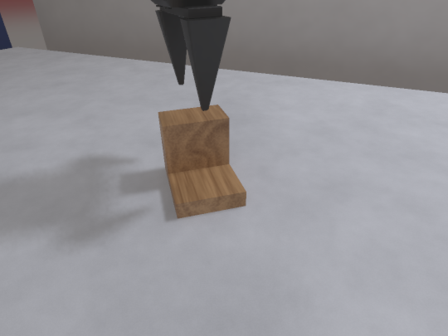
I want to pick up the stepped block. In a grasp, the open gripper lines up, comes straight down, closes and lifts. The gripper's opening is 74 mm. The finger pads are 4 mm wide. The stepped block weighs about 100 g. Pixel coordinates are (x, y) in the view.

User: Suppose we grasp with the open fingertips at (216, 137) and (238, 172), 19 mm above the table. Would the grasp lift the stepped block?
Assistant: Yes.
